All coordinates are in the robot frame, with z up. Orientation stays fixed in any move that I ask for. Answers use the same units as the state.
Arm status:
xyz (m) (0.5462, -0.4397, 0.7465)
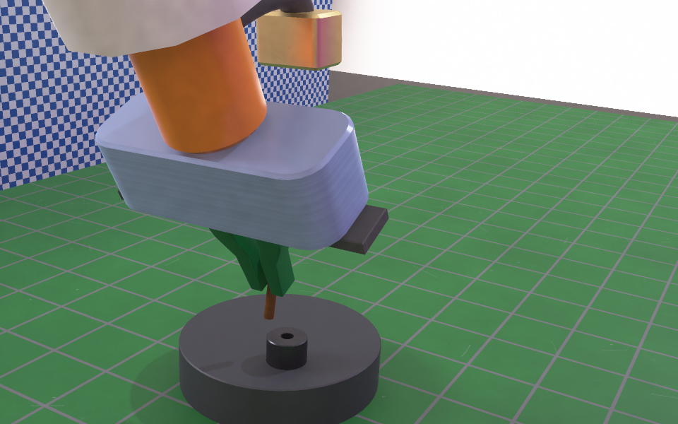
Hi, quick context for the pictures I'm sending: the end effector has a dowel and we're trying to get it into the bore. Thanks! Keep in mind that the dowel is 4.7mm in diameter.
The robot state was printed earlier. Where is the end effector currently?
(0.5462, -0.4397, 0.7465)
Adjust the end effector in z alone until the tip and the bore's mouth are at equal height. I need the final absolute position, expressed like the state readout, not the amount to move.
(0.5462, -0.4397, 0.7400)
